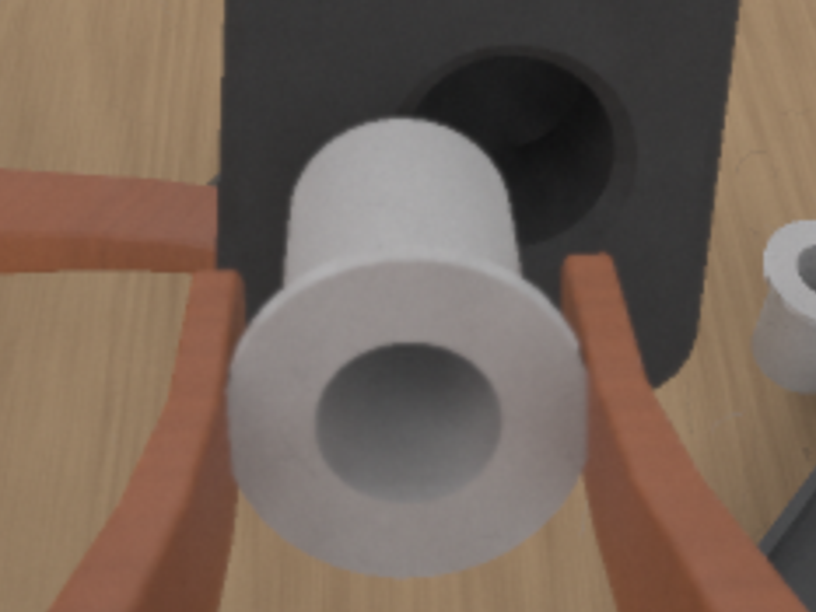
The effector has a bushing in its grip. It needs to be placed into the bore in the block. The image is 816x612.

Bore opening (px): (510, 162)
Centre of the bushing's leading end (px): (400, 219)
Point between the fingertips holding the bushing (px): (404, 320)
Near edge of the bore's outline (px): (500, 64)
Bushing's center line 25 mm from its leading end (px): (406, 385)
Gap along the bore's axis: 10.3 mm
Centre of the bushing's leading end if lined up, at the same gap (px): (520, 215)
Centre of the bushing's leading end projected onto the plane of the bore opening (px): (398, 165)
